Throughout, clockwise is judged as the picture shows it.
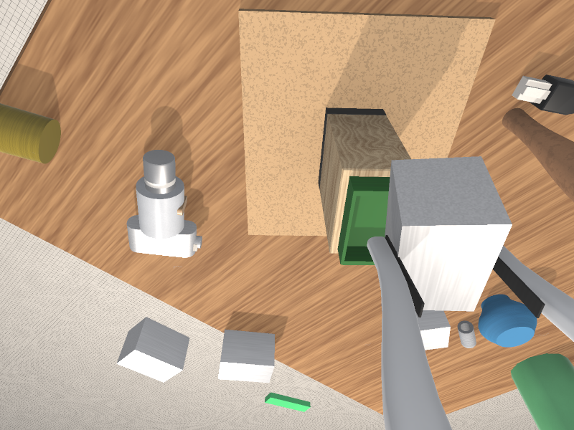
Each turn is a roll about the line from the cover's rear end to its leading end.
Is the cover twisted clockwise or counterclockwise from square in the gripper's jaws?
counterclockwise
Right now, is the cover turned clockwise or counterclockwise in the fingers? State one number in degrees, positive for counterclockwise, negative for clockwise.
10
